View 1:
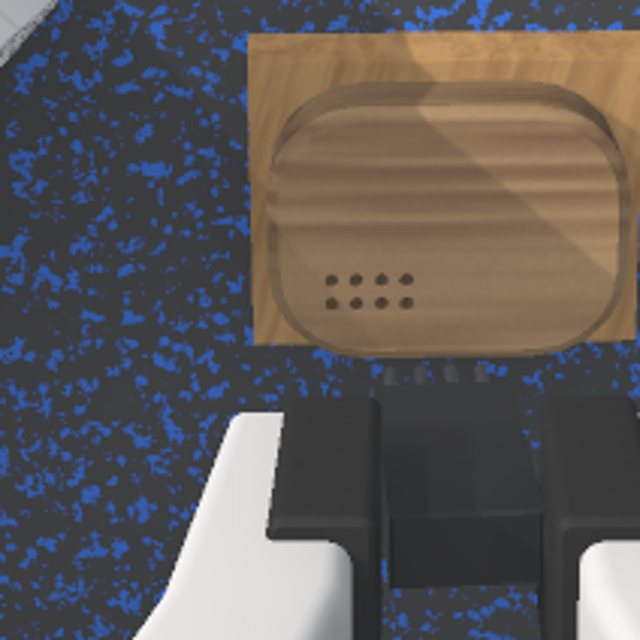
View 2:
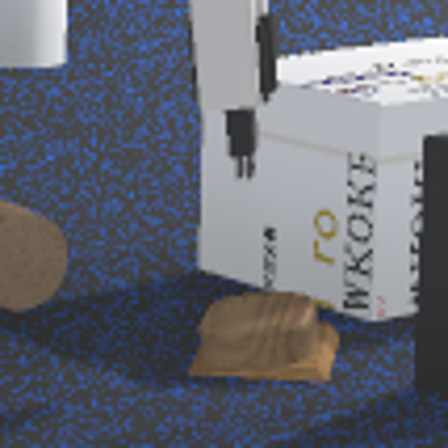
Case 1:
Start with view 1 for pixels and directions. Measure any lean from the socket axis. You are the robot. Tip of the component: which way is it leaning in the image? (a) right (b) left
b
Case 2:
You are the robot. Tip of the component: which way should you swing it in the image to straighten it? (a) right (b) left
a
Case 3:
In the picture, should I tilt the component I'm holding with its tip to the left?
No
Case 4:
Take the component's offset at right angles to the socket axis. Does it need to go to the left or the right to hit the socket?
left
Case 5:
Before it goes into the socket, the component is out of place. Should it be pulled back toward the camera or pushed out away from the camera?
Pushed out
